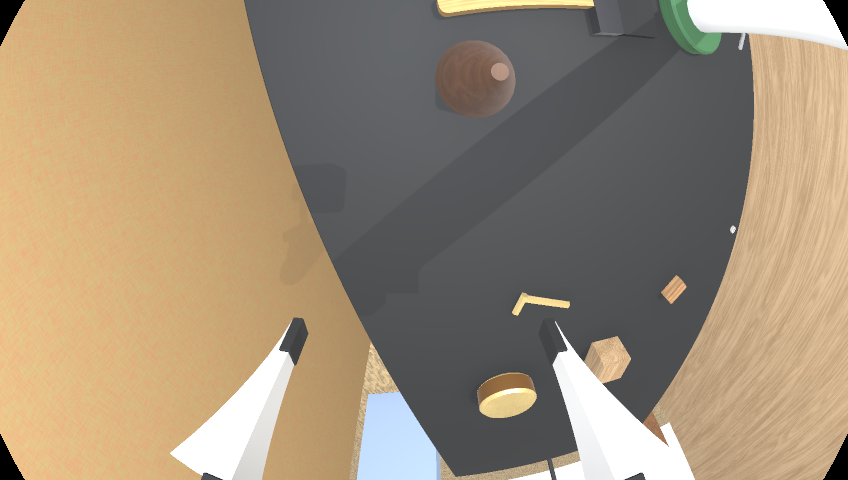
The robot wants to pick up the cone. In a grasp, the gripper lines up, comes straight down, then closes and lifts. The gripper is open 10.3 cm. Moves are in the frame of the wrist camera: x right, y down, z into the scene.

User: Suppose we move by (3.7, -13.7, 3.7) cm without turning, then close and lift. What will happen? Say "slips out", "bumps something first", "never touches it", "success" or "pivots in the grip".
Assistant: success
